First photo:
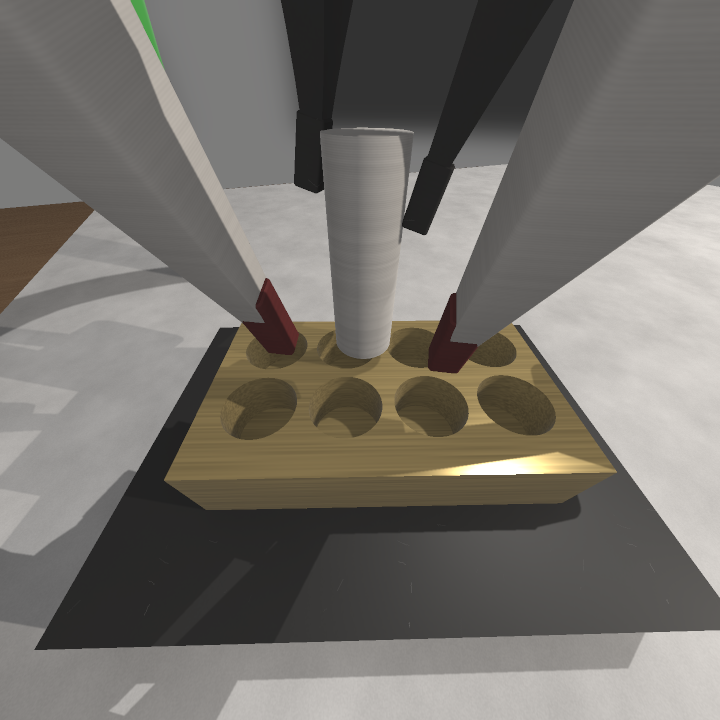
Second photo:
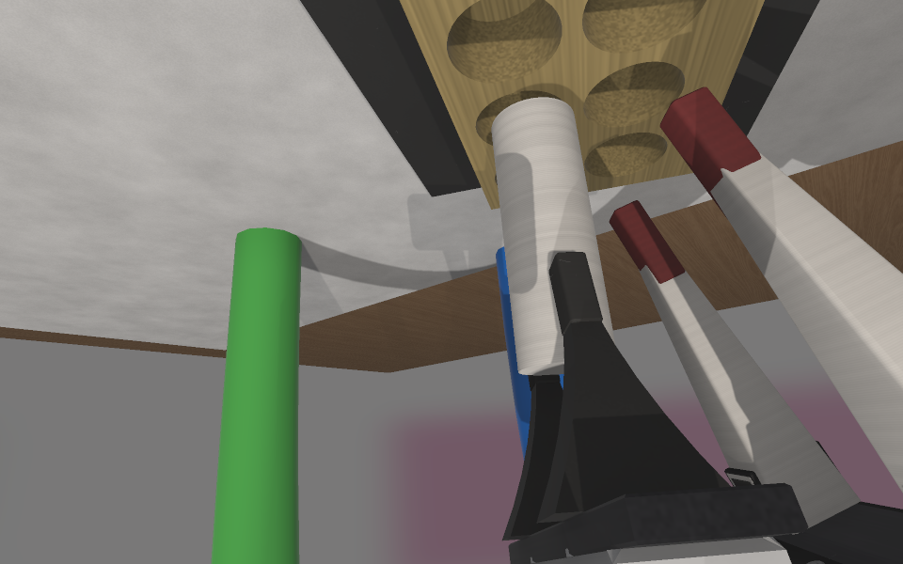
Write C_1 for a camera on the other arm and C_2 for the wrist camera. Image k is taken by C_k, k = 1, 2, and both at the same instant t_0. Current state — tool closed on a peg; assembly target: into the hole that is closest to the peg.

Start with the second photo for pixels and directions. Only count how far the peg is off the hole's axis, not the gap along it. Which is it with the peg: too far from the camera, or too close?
Too close to the camera, 8 mm.
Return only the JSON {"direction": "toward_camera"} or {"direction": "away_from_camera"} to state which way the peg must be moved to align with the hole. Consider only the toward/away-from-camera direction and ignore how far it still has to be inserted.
{"direction": "away_from_camera"}
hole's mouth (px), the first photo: [347, 346]
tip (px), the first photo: [363, 340]
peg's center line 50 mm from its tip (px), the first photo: [364, 234]
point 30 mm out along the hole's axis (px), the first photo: [345, 296]
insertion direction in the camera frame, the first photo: [-0.01, 0.70, 0.71]
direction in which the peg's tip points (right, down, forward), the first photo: [-0.01, 0.70, 0.71]
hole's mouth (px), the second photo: [521, 122]
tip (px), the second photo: [532, 125]
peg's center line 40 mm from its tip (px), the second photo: [548, 239]
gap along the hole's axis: 8 mm
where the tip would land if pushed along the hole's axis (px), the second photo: [529, 104]
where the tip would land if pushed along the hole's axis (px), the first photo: [362, 351]
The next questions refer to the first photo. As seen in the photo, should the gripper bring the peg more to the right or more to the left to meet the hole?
It should bring it more to the left.
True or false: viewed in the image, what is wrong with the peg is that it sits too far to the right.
True
